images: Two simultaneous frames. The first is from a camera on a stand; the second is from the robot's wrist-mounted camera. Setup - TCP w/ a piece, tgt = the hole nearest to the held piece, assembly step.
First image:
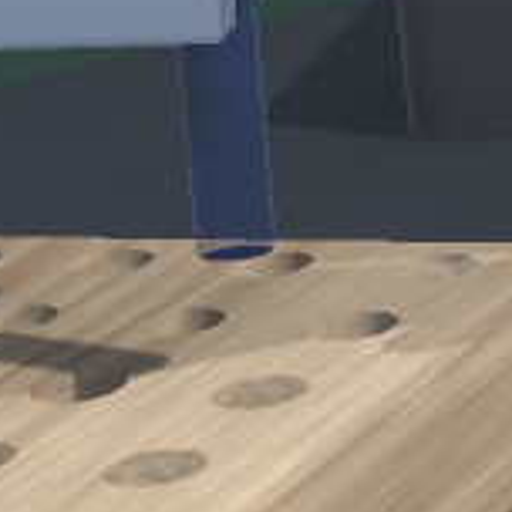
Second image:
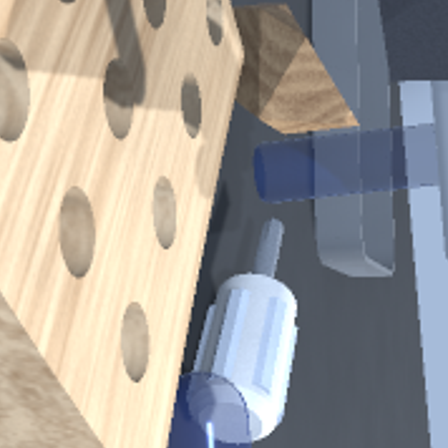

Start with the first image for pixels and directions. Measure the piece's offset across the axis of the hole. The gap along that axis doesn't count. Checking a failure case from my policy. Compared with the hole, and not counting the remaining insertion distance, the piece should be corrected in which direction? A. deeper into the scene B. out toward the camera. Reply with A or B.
B
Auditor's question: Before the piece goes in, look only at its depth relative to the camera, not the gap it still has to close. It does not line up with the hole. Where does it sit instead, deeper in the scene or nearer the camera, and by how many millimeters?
Deeper in the scene, 5.6 mm
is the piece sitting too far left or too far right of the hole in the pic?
too far left
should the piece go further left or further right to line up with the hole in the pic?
further right
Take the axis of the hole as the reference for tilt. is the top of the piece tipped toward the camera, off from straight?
no
